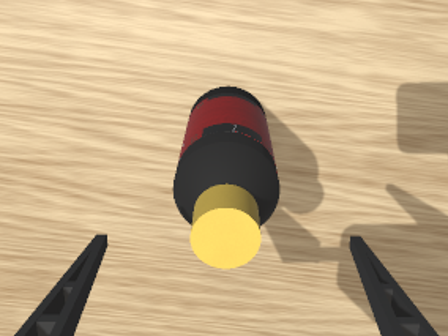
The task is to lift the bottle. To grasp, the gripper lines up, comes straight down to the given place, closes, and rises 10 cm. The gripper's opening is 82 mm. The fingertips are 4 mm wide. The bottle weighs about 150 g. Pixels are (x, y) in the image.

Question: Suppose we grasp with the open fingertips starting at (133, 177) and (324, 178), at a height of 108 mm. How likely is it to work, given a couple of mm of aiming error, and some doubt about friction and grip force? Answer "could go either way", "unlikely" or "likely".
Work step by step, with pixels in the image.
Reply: Way in: clear.
The fingers overlap it by 24 mm from their tips.
They meet a corner or a slope.
That's too steep for friction to hold.
Answer: unlikely
